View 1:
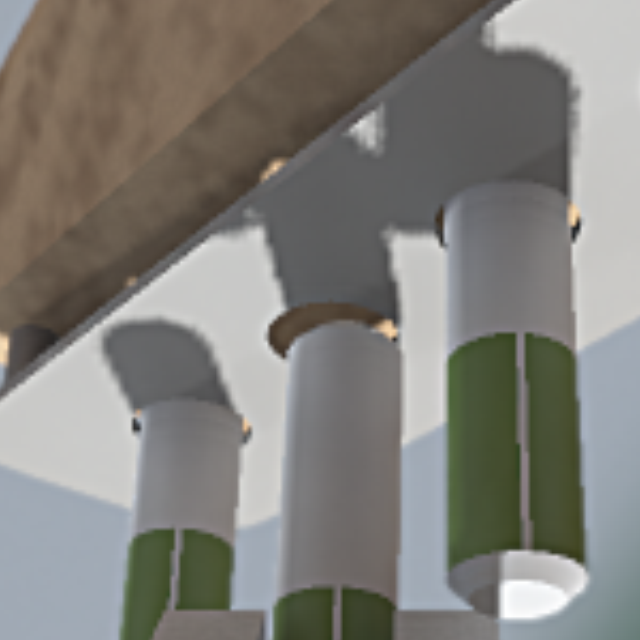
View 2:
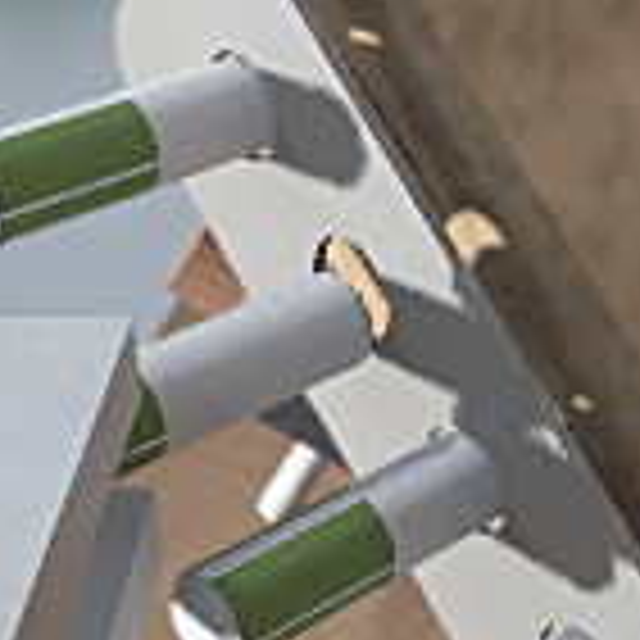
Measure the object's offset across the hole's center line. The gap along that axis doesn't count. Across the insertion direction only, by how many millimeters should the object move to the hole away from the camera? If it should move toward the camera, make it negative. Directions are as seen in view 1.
+1.9 mm
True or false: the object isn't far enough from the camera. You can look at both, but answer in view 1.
True
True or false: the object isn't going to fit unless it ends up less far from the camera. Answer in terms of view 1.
False
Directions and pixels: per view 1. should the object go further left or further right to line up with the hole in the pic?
further left
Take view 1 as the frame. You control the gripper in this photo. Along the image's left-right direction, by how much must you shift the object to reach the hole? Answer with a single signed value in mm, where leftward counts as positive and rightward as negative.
+1.2 mm
